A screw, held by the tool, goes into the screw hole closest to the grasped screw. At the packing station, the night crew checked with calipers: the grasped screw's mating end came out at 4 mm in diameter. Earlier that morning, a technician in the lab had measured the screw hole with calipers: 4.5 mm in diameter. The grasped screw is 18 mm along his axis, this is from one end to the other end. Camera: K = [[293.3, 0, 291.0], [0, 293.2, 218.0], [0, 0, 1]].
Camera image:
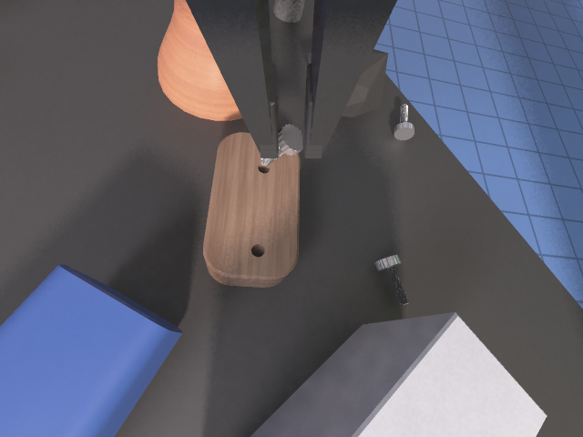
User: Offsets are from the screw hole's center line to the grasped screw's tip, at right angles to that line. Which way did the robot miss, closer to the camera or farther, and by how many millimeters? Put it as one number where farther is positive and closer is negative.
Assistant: +1.6 mm
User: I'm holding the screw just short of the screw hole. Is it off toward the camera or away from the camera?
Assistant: It's off away from the camera.
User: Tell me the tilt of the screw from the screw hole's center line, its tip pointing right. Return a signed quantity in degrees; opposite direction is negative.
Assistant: -24
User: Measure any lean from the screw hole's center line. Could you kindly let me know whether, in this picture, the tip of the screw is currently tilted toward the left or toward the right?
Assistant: The tip is tilted toward the left.
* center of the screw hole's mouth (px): (264, 168)
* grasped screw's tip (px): (264, 161)
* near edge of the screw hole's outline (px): (262, 173)
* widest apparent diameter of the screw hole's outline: 12 px
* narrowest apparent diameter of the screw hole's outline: 10 px
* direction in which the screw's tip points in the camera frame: [-0.58, 0.27, 0.77]
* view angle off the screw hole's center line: 33 degrees
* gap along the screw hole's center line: 2.0 mm
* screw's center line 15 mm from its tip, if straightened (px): (270, 135)
